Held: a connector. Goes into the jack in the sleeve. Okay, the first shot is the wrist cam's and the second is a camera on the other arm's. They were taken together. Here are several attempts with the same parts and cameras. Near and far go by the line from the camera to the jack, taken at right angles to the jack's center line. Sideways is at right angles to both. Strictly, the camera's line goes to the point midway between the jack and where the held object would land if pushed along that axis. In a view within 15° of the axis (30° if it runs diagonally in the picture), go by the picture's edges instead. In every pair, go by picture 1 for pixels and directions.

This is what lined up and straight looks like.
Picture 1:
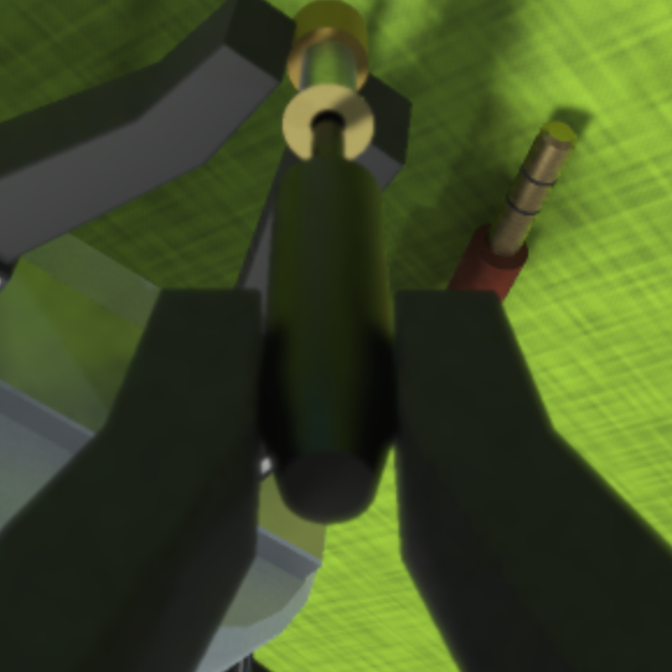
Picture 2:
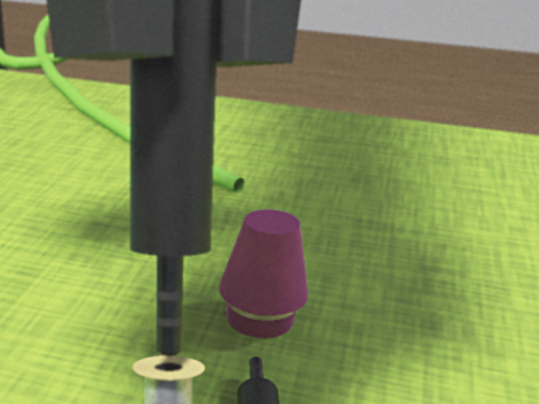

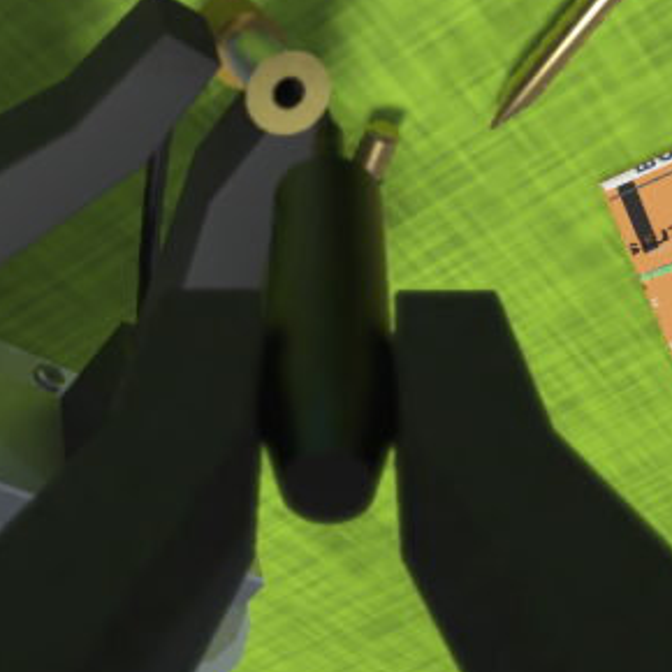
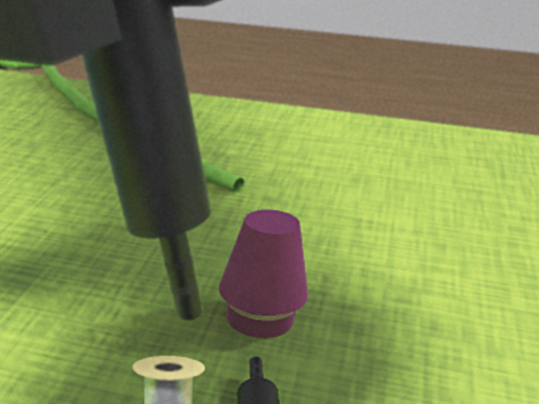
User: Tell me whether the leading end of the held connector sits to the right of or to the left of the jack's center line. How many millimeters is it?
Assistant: Right, 1.9 mm

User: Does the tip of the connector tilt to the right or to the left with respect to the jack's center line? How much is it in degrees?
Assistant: Right, 19.8°

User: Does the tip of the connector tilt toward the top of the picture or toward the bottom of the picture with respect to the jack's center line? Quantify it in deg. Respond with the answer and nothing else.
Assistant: Up, 5.8°

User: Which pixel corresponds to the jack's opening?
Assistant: (288, 92)

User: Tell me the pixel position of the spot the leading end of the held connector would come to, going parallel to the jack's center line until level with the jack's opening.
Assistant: (304, 109)

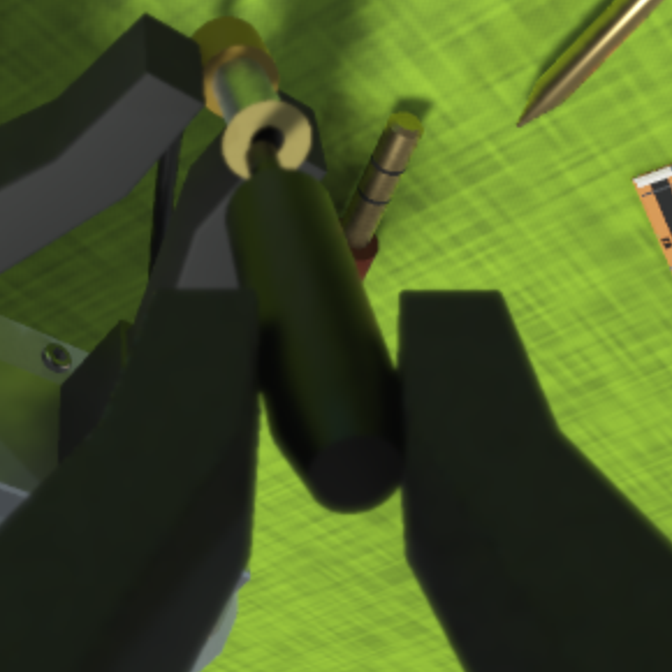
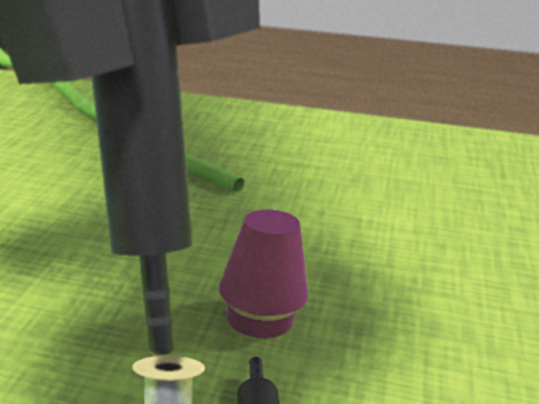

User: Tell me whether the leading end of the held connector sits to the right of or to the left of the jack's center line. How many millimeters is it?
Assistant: Left, 1.2 mm

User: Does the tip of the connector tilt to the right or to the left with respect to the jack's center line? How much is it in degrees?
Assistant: Right, 3.4°

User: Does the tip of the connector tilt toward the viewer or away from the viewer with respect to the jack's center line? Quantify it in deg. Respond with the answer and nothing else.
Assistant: Away, 4.9°

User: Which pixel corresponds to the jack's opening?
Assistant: (267, 141)

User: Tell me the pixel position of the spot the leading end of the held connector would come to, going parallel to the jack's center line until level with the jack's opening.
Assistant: (255, 144)

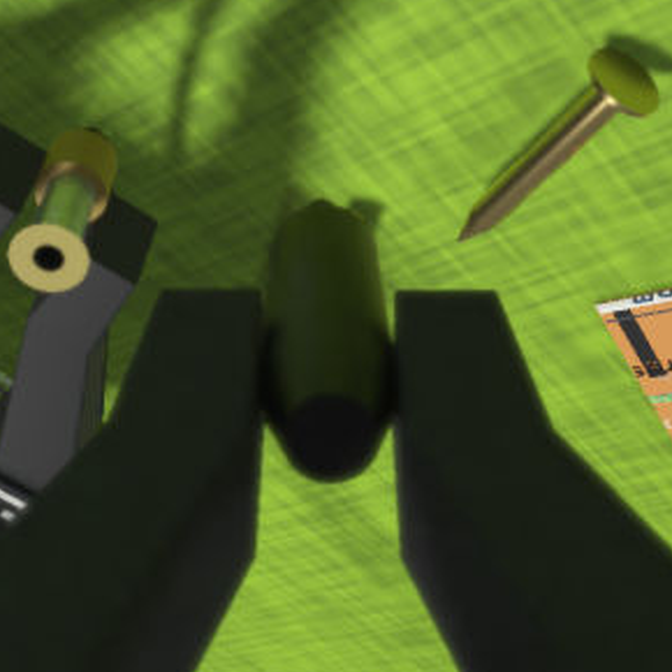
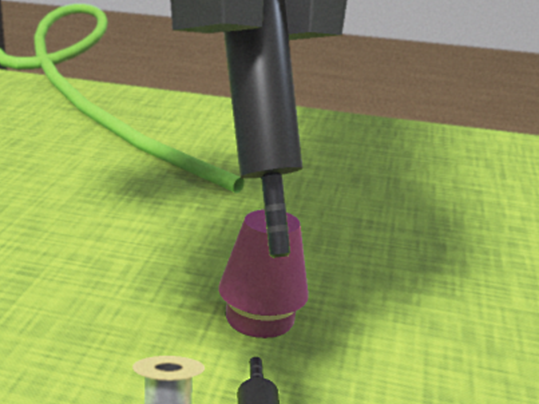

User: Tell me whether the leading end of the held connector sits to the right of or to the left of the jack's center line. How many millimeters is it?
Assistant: Right, 29.2 mm

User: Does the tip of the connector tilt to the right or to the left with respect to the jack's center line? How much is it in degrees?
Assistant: Right, 2.1°

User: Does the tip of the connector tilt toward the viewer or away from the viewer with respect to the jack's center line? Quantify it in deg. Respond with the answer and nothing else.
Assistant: Away, 14.2°

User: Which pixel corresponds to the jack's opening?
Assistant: (48, 258)

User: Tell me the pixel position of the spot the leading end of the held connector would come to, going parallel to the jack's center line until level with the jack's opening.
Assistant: (322, 168)

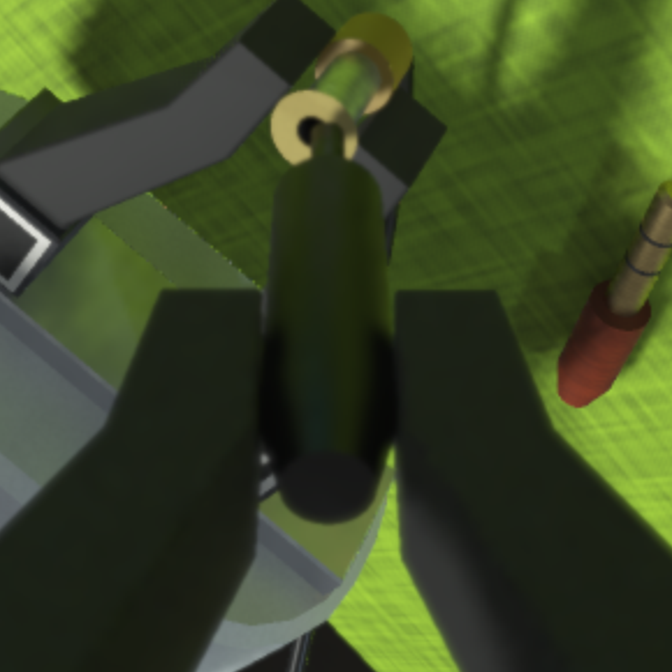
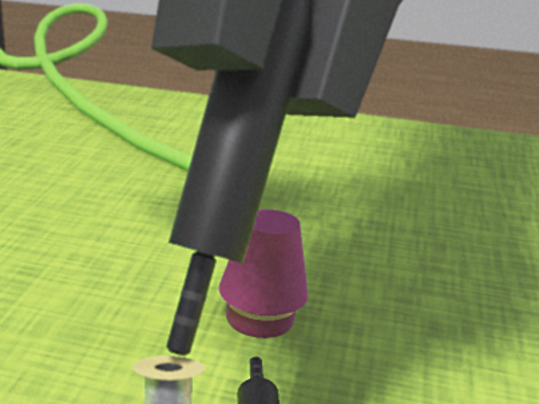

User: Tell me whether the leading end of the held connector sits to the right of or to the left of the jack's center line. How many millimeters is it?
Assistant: Right, 1.3 mm

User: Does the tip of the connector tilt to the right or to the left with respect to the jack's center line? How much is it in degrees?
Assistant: Left, 15.6°

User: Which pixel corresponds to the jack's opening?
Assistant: (313, 132)

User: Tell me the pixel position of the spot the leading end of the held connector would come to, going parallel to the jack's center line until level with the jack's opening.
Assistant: (331, 128)

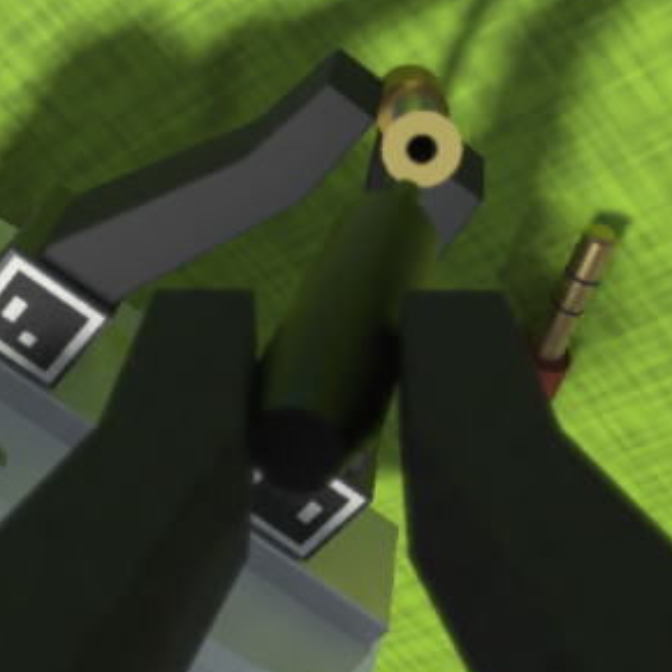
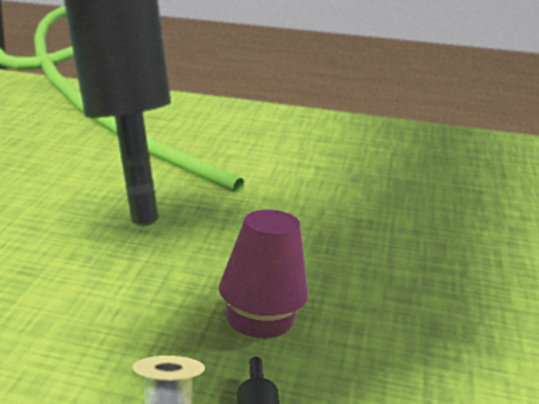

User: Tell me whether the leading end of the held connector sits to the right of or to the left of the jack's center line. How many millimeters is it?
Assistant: Left, 2.7 mm

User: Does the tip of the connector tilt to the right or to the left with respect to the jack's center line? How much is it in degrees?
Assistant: Right, 11.7°

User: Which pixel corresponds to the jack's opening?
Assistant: (421, 149)

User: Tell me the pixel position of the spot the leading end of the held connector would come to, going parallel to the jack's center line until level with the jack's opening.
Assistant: (396, 139)
